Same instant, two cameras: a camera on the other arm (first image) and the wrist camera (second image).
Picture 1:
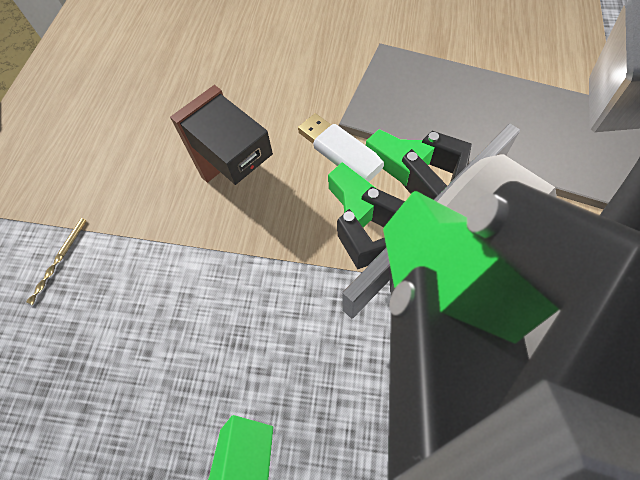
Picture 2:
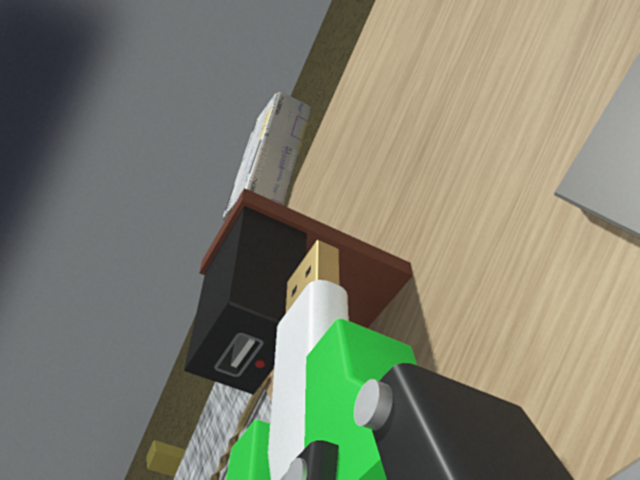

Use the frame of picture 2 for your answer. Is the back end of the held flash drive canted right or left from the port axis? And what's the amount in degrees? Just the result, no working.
0°

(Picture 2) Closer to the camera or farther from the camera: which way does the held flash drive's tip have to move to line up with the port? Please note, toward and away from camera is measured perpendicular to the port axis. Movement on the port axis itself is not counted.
farther

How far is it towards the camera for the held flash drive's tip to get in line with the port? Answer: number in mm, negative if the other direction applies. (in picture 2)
-31

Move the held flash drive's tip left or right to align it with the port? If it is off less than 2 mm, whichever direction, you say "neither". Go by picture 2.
left

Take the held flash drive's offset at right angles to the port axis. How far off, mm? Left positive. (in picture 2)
-13 mm
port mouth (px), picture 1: [249, 160]
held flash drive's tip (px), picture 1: [306, 122]
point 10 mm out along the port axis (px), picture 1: [263, 172]
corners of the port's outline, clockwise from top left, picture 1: [238, 165], [258, 148], [260, 155], [240, 171]
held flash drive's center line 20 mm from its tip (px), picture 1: [336, 144]
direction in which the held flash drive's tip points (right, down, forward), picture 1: [-0.71, -0.61, 0.34]
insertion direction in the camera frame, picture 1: [-0.71, -0.61, 0.34]
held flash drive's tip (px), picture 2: [312, 265]
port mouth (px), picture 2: [238, 355]
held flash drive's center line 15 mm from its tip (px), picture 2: [311, 323]
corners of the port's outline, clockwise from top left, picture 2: [240, 334], [260, 342], [236, 375], [216, 368]
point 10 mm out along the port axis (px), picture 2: [233, 391]
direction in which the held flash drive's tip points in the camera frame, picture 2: [0.00, -0.62, 0.79]
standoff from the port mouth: 4 mm
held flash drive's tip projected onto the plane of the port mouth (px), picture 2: [312, 252]
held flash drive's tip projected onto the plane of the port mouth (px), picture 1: [300, 118]

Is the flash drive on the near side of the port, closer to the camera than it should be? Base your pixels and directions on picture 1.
No

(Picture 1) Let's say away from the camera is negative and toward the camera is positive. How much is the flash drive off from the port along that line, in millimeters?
-14 mm
